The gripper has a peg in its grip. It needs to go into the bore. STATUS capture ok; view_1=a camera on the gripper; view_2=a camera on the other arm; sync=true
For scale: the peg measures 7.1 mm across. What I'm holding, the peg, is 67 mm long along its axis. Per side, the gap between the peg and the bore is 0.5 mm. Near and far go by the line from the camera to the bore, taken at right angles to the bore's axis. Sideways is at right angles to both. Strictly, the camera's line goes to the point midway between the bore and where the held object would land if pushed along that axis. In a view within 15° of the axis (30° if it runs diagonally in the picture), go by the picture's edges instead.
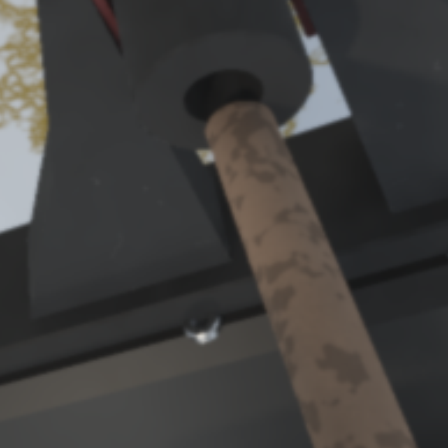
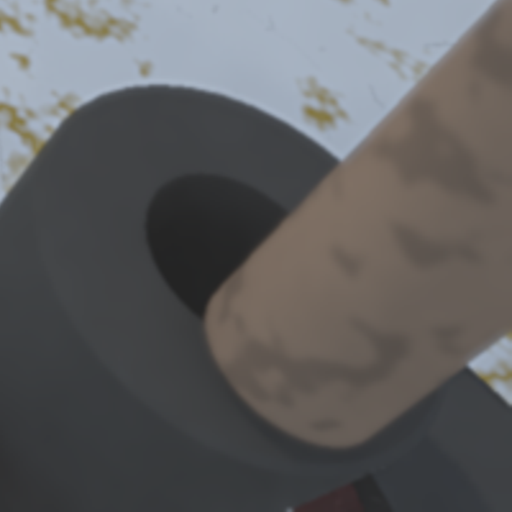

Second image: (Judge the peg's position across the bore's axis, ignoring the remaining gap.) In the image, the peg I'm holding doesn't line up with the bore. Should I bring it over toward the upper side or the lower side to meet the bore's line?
upper
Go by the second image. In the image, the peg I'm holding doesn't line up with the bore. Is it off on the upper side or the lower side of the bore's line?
lower
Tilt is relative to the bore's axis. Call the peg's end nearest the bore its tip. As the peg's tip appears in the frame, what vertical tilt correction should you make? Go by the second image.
Tip tilted up
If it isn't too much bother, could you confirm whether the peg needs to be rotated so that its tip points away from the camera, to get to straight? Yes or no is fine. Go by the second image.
Yes
